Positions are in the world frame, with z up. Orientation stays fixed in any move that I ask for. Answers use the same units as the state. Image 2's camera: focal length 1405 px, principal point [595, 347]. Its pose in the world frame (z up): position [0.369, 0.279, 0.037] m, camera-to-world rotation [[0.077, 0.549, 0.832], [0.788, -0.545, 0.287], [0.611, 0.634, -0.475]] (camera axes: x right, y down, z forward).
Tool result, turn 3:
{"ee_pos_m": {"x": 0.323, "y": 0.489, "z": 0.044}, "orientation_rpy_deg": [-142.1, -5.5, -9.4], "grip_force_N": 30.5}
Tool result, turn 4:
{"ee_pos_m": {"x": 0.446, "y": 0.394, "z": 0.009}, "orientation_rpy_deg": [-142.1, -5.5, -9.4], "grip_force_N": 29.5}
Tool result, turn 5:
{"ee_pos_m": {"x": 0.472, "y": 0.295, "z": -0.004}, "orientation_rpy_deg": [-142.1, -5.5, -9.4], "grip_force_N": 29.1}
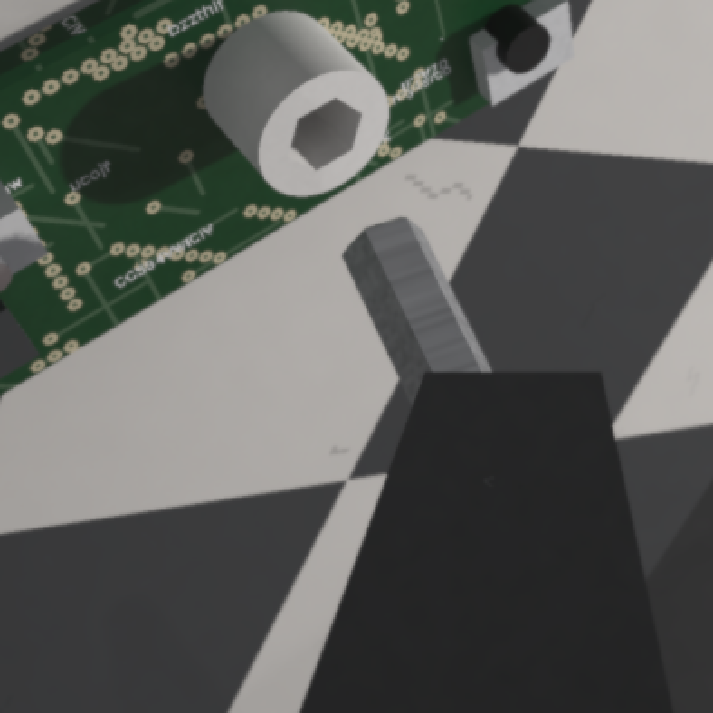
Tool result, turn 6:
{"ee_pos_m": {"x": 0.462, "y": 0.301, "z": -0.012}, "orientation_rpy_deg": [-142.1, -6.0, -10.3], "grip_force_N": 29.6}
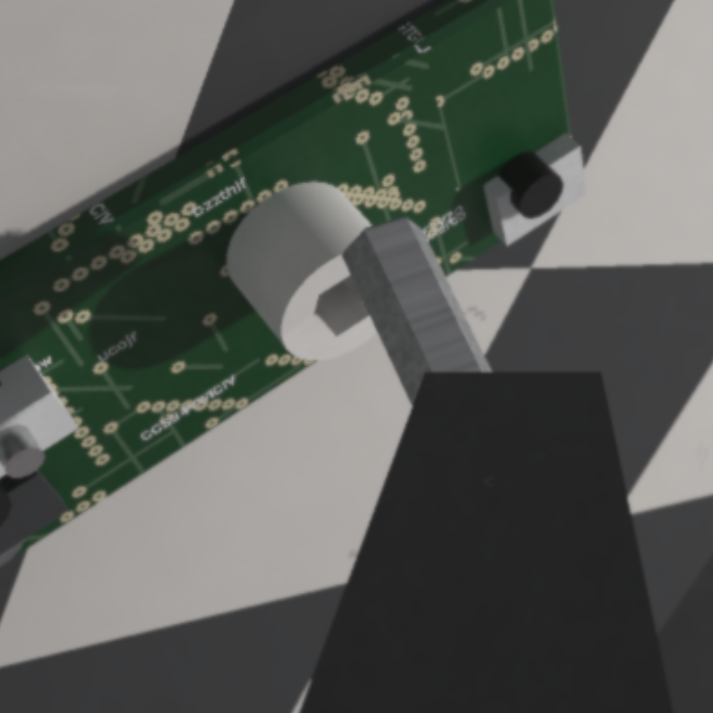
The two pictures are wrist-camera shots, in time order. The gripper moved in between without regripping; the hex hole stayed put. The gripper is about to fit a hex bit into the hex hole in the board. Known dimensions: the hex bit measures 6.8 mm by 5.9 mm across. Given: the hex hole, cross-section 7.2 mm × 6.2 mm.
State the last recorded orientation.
[-142.1, -6.0, -10.3]

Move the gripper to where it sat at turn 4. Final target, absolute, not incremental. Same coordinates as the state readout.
{"x": 0.446, "y": 0.394, "z": 0.009}
